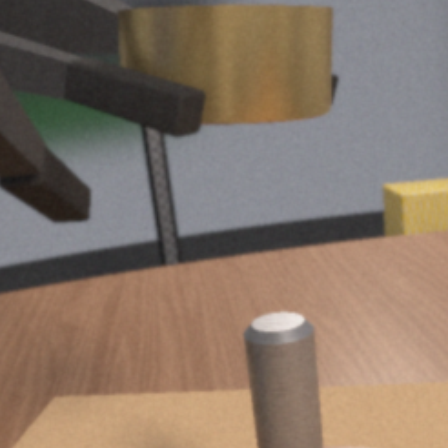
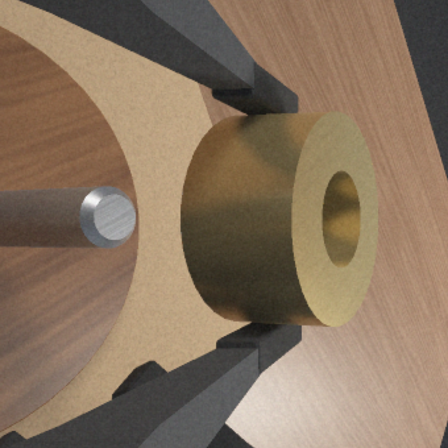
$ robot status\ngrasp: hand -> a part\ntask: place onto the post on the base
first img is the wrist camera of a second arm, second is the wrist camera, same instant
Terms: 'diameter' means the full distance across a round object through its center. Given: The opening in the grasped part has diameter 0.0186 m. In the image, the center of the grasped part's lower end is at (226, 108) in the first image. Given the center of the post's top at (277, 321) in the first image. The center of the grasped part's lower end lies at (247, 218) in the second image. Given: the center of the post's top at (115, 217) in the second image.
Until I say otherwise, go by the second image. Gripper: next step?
Swing the part's rear end 8° toward the camera, pivoting on its leading end. Shift the part 6.1 mm away from the camera. Then slide it straight on.
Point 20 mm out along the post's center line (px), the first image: (267, 228)
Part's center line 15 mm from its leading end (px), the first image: (225, 33)
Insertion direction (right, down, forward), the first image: [0.11, 0.90, 0.42]
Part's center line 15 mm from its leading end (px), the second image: (316, 219)
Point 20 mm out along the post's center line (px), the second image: (178, 216)
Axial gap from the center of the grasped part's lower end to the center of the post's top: 44.6 mm
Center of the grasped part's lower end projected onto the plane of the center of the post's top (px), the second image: (91, 220)
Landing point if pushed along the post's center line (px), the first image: (251, 320)
